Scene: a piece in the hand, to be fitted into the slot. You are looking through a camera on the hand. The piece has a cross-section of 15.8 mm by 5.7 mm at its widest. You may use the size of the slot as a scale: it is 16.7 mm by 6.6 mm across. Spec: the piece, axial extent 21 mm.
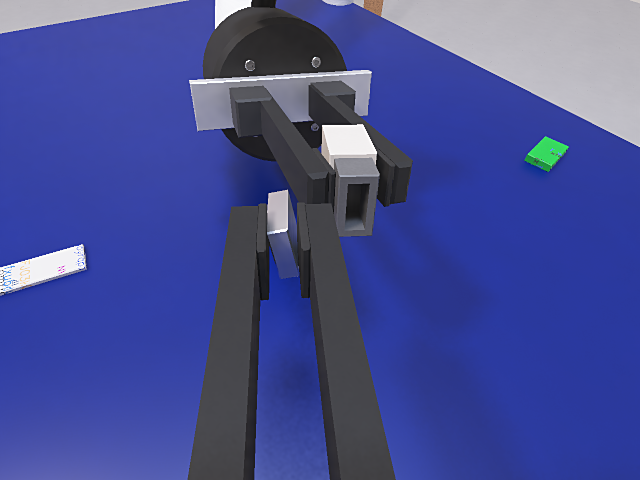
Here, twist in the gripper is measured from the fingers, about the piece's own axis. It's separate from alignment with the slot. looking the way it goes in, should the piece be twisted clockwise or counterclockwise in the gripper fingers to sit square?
clockwise
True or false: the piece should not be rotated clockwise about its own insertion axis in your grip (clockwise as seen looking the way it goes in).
False
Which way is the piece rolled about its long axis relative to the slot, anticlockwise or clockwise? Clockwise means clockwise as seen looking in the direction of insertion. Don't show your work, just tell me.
Anticlockwise
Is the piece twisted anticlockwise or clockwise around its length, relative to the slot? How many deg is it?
Anticlockwise, 11°
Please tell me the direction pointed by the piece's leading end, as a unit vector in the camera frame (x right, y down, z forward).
[-0.06, -0.57, 0.82]
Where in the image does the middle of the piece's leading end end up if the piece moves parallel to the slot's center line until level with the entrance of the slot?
[284, 211]
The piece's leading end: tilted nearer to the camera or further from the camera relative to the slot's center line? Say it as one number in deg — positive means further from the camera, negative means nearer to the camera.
1
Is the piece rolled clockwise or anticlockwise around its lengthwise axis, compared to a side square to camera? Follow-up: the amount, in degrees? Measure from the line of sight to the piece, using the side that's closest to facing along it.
Anticlockwise, 14°
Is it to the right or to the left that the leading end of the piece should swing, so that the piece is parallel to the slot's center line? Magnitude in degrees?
Left, 1°
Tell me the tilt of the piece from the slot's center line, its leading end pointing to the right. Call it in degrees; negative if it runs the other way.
1
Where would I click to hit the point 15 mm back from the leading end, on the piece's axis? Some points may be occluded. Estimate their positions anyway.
[283, 242]
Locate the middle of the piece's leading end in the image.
[284, 213]
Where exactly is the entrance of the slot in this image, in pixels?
[356, 207]
